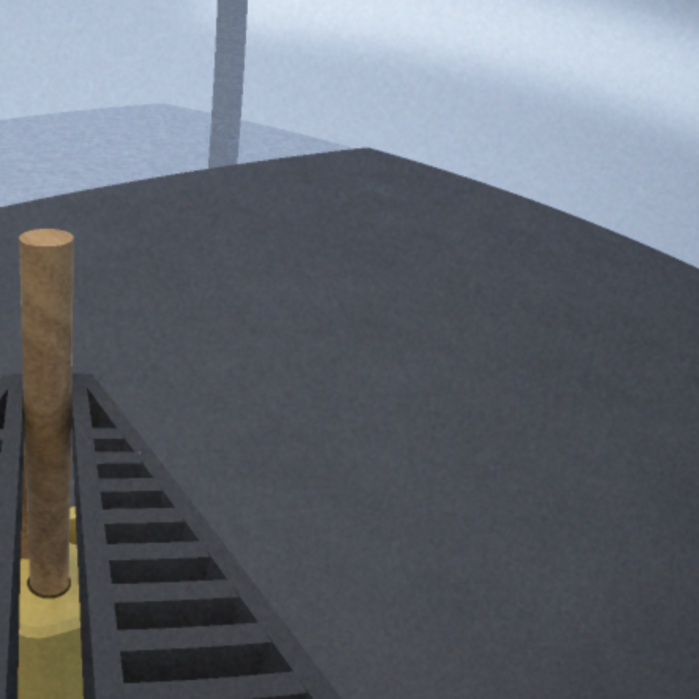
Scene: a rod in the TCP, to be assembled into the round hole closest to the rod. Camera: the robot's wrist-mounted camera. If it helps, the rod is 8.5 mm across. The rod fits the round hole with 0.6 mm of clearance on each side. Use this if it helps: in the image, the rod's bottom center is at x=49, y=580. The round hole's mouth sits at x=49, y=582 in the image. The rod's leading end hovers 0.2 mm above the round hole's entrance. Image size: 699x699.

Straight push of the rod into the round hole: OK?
Yes. It's lined up and straight, so push it straight in.
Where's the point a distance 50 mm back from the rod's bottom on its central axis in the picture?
x=47, y=384
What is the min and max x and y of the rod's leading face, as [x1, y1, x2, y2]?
[29, 566, 68, 595]
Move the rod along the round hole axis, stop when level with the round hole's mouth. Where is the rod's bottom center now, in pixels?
x=49, y=581
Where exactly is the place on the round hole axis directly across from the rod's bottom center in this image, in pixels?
x=49, y=582
